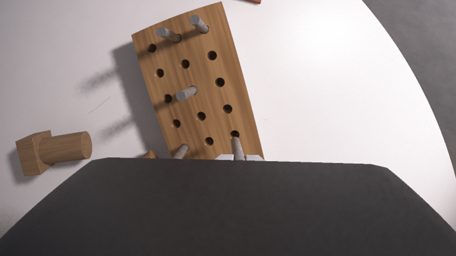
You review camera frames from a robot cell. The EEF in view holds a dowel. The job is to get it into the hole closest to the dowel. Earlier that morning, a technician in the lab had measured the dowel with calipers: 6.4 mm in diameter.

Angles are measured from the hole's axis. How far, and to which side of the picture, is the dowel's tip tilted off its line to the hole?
4° to the left
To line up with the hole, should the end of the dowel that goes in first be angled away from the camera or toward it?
toward
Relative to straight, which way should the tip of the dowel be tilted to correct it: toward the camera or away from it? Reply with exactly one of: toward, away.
toward
